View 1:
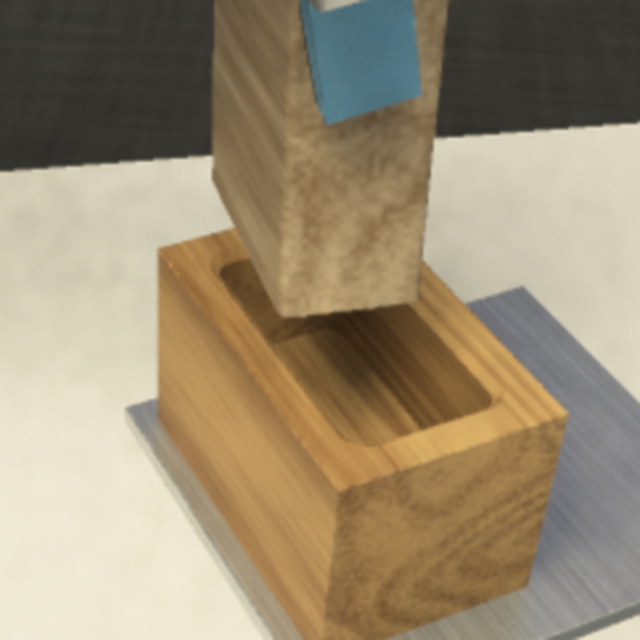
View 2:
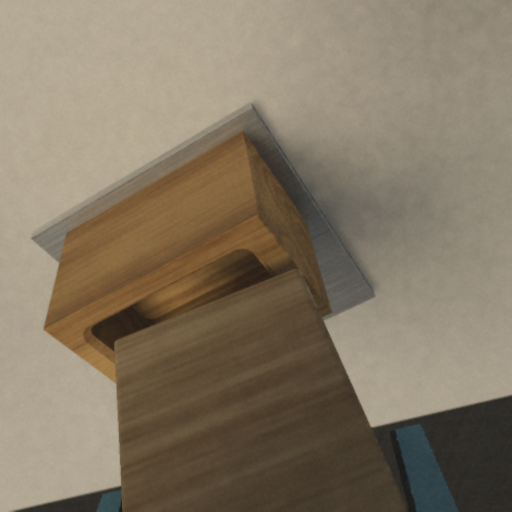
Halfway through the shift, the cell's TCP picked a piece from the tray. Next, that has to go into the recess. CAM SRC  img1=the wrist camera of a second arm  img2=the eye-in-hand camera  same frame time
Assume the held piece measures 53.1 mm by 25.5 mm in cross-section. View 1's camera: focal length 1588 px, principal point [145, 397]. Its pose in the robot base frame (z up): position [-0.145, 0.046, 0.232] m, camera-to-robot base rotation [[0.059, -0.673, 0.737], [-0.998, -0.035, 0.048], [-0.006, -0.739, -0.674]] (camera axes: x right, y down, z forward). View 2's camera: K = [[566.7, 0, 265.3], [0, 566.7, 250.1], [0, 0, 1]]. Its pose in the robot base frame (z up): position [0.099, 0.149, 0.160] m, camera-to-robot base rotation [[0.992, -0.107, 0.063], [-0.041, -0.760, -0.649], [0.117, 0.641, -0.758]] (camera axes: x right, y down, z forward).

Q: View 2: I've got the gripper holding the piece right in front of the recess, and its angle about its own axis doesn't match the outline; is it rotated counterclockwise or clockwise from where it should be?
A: It's rotated 12.9° clockwise from where it should be.
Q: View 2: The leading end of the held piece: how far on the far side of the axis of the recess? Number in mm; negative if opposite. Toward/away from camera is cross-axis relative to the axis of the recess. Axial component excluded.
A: -9
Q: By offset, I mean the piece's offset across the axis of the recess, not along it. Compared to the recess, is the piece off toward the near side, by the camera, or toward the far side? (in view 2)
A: Toward the near side, 9 mm.
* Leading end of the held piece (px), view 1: [308, 237]
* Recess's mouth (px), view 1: [350, 324]
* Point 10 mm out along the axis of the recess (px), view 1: [354, 282]
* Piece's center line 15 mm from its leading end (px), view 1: [312, 165]
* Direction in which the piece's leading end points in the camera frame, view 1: [0.01, 0.82, 0.58]
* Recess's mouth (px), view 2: [191, 321]
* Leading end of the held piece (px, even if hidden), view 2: [221, 332]
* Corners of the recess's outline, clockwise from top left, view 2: [84, 334], [247, 249], [296, 309], [145, 381]
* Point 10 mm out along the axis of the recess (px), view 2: [192, 347]
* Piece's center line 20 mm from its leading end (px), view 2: [235, 389]
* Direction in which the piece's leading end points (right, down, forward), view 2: [-0.24, -0.61, 0.75]
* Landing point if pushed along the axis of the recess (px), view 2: [218, 298]
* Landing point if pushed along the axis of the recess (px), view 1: [304, 293]
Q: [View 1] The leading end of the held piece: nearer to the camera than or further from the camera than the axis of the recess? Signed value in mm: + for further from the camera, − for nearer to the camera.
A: 8
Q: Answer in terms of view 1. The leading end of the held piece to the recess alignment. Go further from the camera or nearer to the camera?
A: Nearer
